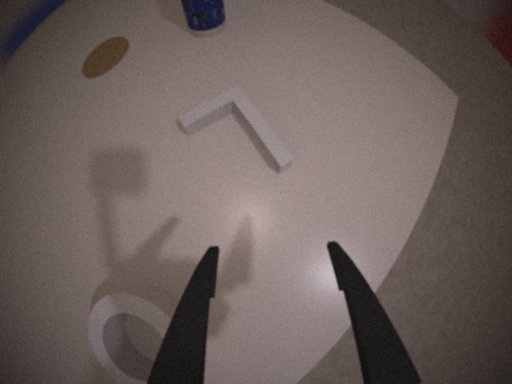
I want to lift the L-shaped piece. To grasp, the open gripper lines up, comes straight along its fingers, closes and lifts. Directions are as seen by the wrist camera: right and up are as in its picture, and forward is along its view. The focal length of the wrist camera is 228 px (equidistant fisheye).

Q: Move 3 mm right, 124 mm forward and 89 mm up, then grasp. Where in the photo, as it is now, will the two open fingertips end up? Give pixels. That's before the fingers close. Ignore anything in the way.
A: (240, 138) and (294, 137)

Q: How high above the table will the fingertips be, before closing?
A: 5 mm

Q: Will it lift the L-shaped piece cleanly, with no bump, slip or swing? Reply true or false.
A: true

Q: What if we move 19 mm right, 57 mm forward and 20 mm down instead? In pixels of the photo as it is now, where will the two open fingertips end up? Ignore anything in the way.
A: (254, 254) and (327, 250)

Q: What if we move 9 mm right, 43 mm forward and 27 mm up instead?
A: (240, 196) and (321, 194)
